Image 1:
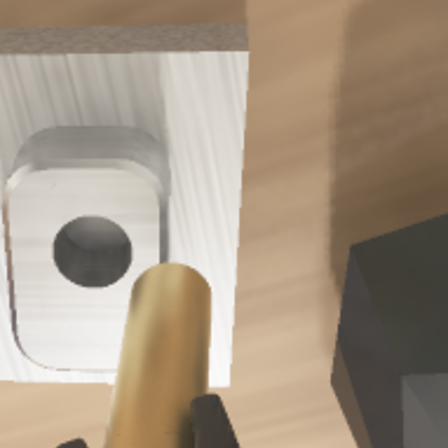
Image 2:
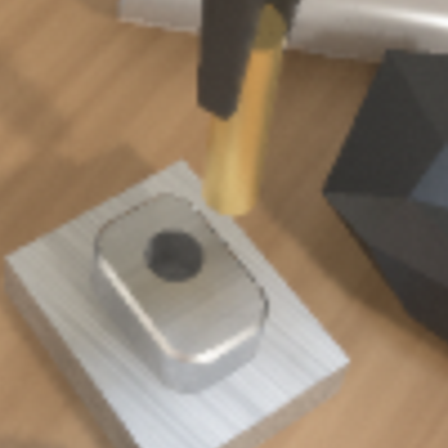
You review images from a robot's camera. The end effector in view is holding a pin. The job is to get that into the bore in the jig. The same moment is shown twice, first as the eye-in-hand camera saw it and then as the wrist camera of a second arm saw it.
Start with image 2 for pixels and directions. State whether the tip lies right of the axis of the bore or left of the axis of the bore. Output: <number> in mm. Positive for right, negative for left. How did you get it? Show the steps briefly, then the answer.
Tip at (230, 191), bore at (174, 255)
Gap along the axis ≈ 13.5 mm
Pushed straight in, it lands at (222, 228)
Its miss has a component of 43.0 px right
Scale that way ≈ 4.98 px/mm
Offset = 43.0 / 4.98 = 8.6 mm
=> 8.6

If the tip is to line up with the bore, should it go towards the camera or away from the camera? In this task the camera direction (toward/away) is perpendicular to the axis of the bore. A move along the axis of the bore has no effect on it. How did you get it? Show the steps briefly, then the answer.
Image 2: tip at (230, 191), bore at (174, 255)
Image 1: tip at (171, 299), bore at (92, 252)
Let g be the gap along the axis, d the offset away from image 2's camera, and s the offset to the right in image 2
s ≈ 8.6 mm
In image 2 it looks 14.0 mm out along the axis: 0.52 g + 0.85 d - 0.02 s = 14.0
In image 1 it looks 4.2 mm out along the axis: 0.46 g - 0.74 d + 0.49 s = 4.2
Solving: g = 13.5 mm, d = 8.4 mm
=> Towards

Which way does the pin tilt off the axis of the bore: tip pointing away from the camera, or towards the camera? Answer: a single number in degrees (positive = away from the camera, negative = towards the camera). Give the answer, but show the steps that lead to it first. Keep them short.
If it were straight, the pin would be seen about 34° from end-on
It's seen about 34° from end-on
Its rear end leans 34 - 34 = 0°
=> 0

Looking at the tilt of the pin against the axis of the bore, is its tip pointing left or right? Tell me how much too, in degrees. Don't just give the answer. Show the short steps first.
Tip at (230, 191)
30 mm back along its center line: (243, 99)
If it were straight, that would be at (248, 100)
The difference has a component of 5.5 px left
At about 5.52 px/mm, that's 5.5 / 5.52 = 1.0 mm
Its rear end leans asin(1.0 / 30) = 2° that way, so its tip points right
=> 2° right
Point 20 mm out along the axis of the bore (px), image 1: (78, 320)
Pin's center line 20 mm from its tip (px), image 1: (162, 375)
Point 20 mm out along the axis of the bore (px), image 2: (182, 201)
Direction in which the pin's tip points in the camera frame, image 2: [-0.03, 0.67, 0.74]
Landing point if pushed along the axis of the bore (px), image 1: (174, 254)
